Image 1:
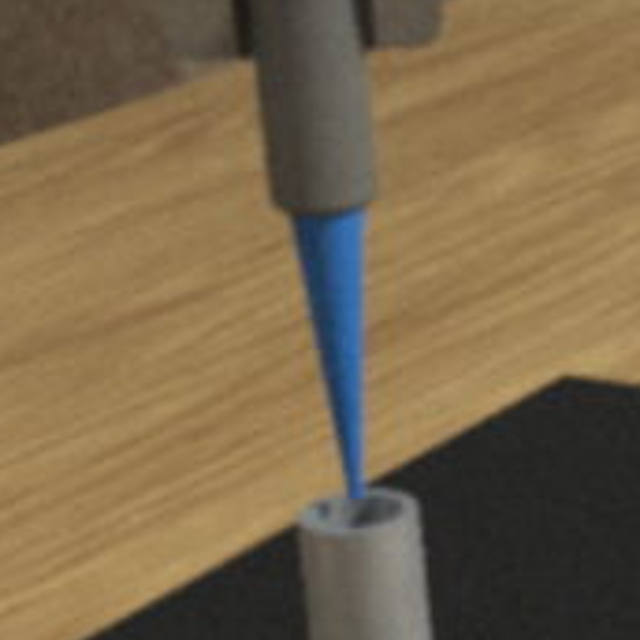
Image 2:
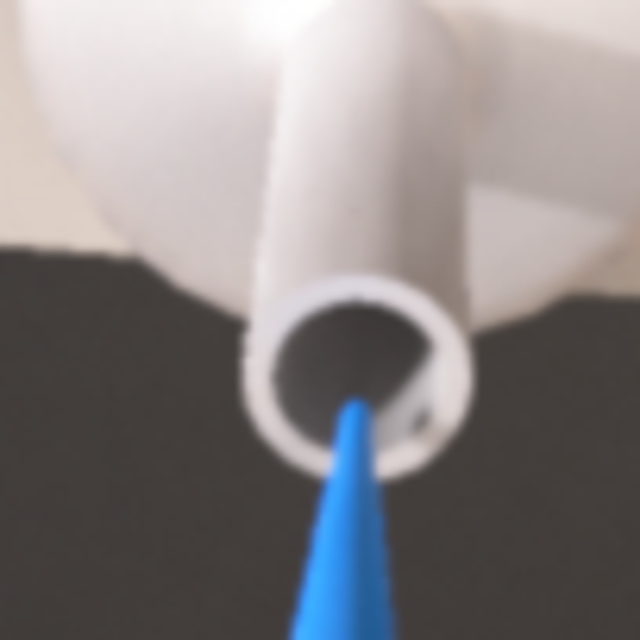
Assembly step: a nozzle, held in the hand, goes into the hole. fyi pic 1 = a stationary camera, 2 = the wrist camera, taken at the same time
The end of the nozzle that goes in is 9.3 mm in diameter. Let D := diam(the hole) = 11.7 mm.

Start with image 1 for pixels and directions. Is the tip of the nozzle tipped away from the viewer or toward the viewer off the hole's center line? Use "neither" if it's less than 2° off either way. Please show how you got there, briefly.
If it were straight, the nozzle would be seen about 69° from end-on
It's seen about 69° from end-on
Its back end leans 69 - 69 = 0°
=> neither
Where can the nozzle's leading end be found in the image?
(356, 497)
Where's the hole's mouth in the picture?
(357, 511)
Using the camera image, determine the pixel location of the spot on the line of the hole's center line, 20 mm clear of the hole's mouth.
(342, 361)
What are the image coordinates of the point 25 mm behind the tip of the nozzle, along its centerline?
(336, 309)
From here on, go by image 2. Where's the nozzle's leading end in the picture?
(357, 414)
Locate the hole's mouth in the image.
(357, 378)
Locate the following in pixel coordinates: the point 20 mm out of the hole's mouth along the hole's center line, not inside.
(344, 593)
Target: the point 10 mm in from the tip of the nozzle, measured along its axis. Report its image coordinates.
(351, 518)
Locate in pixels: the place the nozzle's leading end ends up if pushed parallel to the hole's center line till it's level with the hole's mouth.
(358, 404)
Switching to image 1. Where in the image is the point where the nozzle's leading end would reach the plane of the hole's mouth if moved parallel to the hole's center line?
(356, 505)
